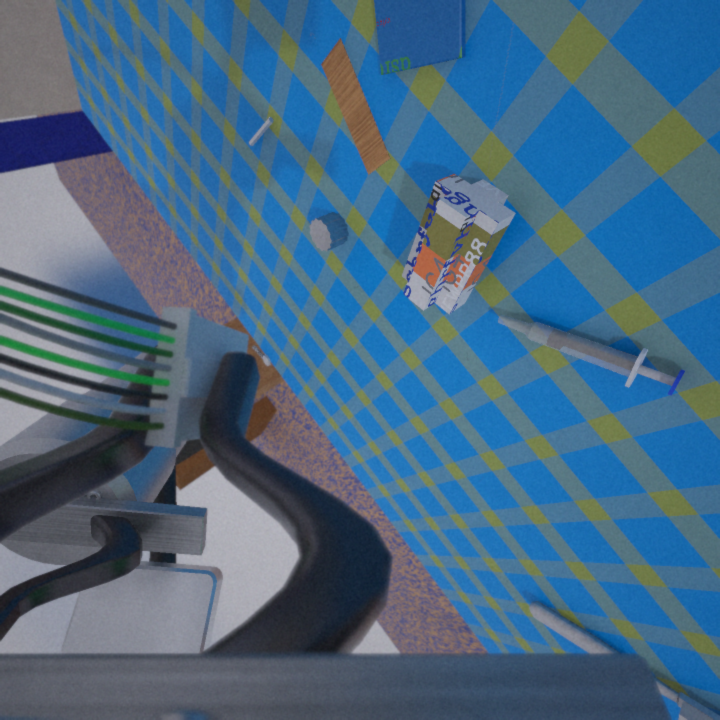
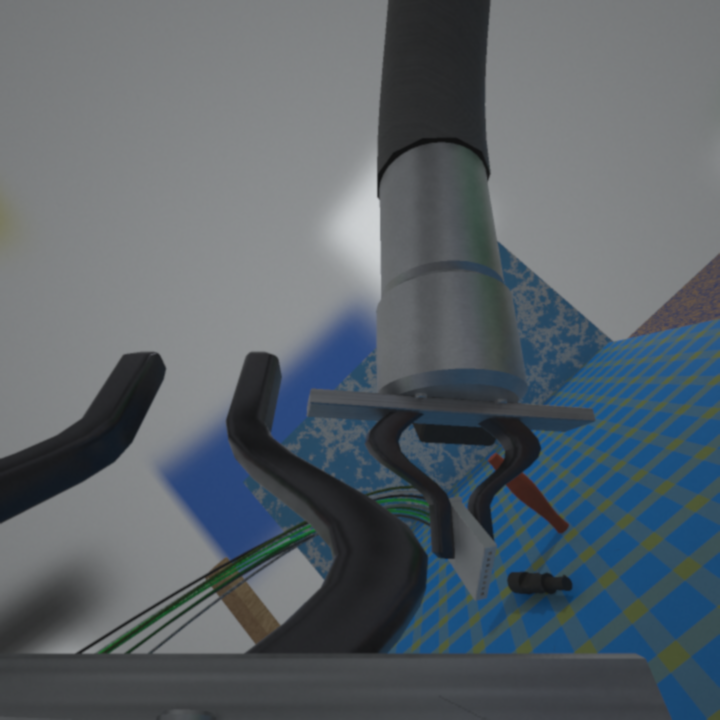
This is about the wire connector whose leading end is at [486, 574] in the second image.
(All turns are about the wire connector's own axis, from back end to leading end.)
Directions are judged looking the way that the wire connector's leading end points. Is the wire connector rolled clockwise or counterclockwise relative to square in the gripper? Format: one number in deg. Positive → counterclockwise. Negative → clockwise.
-5

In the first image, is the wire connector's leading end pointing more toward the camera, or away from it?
Away

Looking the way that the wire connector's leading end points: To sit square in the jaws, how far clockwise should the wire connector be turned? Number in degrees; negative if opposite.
-5
